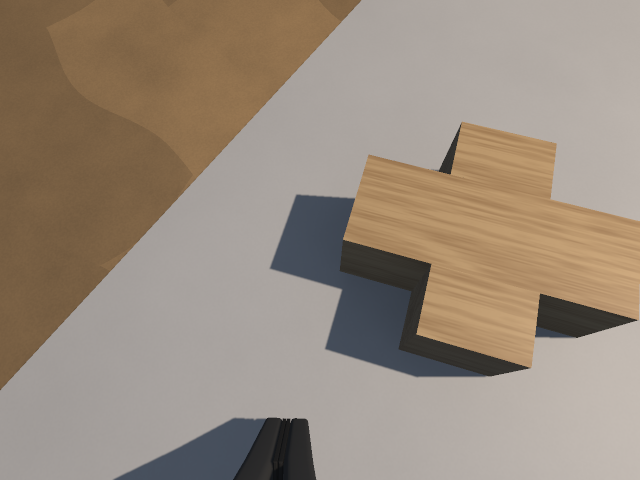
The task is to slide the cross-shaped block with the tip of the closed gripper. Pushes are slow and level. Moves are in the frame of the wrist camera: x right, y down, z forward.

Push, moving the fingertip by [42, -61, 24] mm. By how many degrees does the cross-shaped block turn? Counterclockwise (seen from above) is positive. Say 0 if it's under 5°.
-22

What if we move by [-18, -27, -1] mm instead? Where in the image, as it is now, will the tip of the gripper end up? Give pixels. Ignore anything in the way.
[218, 337]

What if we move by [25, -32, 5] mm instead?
[378, 312]
